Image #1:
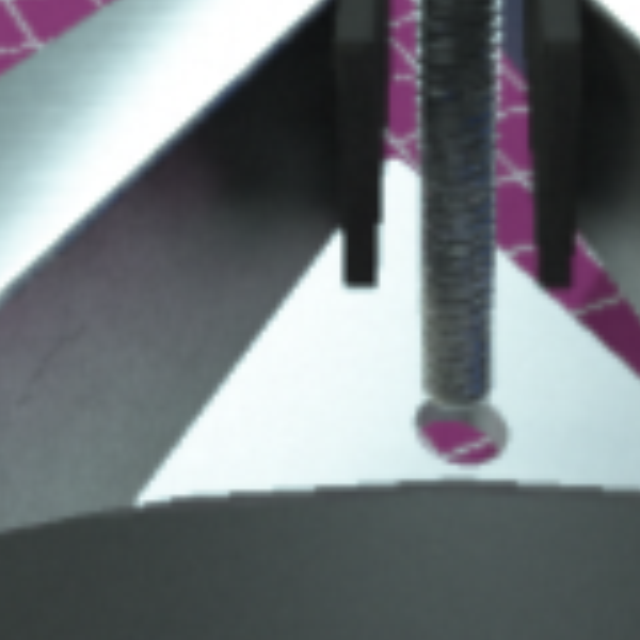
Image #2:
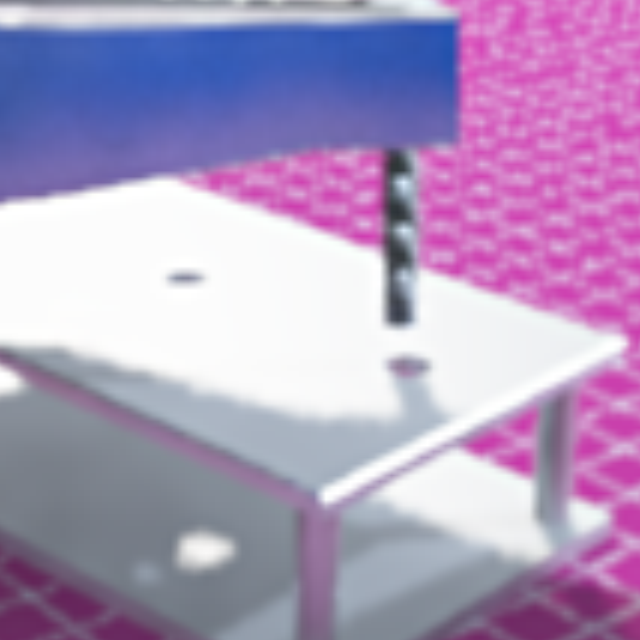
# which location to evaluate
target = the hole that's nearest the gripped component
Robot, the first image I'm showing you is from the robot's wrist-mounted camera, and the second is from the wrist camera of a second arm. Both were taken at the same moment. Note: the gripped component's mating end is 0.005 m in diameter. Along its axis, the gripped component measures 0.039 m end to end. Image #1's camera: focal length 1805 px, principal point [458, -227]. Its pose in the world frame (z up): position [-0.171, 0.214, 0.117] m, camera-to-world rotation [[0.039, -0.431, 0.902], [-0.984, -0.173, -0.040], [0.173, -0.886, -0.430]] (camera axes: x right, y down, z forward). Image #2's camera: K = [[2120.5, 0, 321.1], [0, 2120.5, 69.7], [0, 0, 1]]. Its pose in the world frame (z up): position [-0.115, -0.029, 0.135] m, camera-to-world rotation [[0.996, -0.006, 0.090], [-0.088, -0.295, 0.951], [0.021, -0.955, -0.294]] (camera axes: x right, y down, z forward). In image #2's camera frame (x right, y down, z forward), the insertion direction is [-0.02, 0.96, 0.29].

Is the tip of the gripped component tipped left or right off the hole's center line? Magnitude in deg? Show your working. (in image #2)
Tip at [400, 326]
10 mm back along its center line: [400, 244]
If it were straight, that would be at [403, 248]
The difference has a component of 2.7 px left
At about 8.45 px/mm, that's 2.7 / 8.45 = 0.3 mm
Its top leans asin(0.3 / 10) = 2° that way, so its tip points right
=> Right, 2°
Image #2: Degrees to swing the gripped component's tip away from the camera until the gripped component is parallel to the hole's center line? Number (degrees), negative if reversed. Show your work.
Tip at [400, 326]
10 mm back along its center line: [400, 244]
If it were straight, that would be at [403, 248]
The difference has a component of 5.4 px farther from the camera
At about 3.14 px/mm, that's 5.4 / 3.14 = 1.7 mm
Its top leans asin(1.7 / 10) = 10° that way, so its tip points closer to the camera
=> 10
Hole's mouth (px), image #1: [461, 427]
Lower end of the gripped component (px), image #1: [457, 384]
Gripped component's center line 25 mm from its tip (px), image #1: [457, 65]
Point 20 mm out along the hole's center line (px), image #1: [517, 191]
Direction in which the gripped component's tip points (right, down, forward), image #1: [0.00, 0.90, 0.44]
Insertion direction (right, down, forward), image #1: [-0.17, 0.89, 0.43]
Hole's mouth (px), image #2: [407, 365]
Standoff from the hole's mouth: 4.6 mm
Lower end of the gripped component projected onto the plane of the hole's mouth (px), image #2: [399, 361]
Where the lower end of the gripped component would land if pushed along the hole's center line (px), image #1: [445, 436]
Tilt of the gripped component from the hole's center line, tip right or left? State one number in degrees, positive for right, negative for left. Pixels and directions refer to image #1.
10
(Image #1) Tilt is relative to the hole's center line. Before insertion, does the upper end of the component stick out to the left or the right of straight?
left
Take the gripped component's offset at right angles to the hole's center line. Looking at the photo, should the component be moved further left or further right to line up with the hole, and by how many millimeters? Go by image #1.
Further right, 0.9 mm
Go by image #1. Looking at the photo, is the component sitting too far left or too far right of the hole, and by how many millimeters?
Too far left, 0.9 mm
